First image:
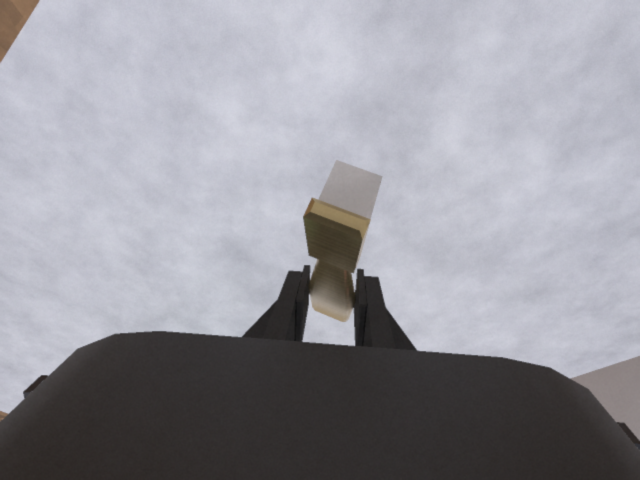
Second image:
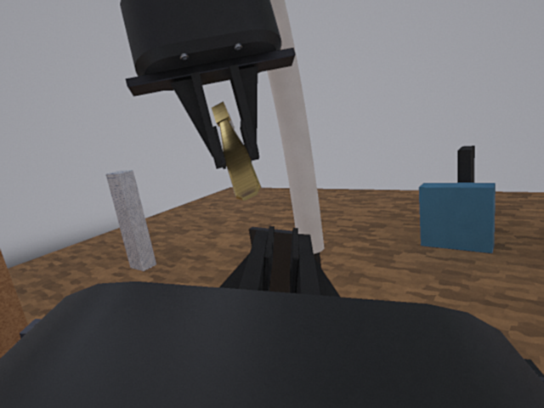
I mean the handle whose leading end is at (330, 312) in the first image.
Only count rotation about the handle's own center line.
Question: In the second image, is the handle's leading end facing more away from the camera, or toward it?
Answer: toward

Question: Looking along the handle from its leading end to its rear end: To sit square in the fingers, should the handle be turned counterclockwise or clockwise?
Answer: clockwise
